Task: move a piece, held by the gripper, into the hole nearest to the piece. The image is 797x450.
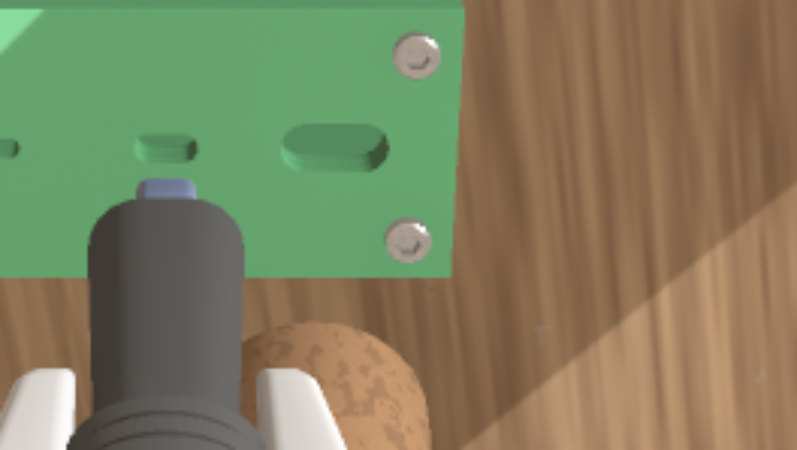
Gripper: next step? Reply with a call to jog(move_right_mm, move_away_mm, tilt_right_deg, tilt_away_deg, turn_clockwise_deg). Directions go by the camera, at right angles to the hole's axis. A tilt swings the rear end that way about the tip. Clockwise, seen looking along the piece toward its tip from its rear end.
jog(0.0, 0.0, 0, 0, 0)
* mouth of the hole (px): x=166, y=148
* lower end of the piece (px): x=166, y=189
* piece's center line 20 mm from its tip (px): x=166, y=291
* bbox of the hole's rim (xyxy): [134, 134, 197, 162]
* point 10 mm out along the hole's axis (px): x=166, y=190
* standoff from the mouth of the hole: 9.7 mm
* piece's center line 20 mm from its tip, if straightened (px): x=166, y=291
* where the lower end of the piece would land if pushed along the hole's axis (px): x=166, y=148
